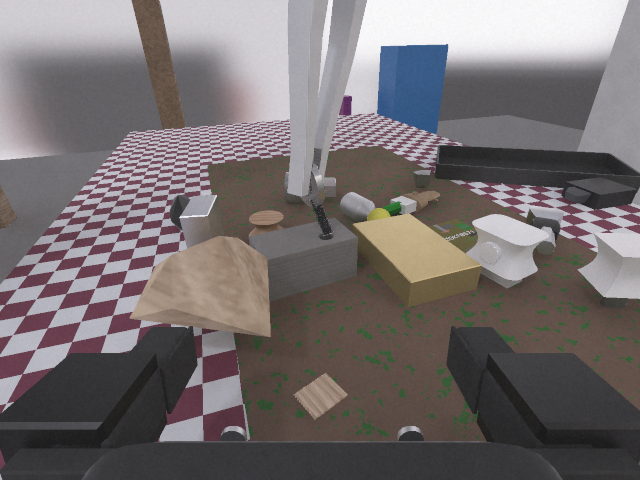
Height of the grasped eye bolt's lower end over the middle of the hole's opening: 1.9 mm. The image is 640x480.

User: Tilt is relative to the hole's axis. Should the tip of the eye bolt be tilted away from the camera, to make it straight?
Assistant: Yes
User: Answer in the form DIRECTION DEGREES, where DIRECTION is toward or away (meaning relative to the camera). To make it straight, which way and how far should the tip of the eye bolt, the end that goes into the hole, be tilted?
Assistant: away 21.8
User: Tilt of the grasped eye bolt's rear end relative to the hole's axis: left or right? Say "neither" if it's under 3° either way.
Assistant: left
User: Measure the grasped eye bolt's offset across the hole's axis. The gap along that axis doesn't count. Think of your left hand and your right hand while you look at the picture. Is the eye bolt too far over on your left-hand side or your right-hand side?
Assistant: It's too far over on the right-hand side.
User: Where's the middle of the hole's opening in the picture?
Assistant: [325, 236]
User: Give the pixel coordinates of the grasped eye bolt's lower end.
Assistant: [328, 234]
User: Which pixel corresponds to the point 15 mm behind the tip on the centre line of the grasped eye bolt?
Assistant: [320, 213]
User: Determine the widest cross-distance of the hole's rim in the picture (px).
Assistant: 13
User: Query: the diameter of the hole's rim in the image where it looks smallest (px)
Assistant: 6
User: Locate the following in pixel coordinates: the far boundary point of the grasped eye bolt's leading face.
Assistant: [328, 233]
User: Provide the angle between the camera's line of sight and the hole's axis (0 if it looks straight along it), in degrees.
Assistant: 61.8
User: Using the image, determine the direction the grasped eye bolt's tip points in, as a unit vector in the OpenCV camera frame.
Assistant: [0.36, 0.92, 0.12]
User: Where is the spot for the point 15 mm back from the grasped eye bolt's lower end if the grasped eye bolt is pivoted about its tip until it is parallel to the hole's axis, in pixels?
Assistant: [327, 213]
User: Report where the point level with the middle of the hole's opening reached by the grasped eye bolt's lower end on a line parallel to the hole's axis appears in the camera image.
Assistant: [328, 236]
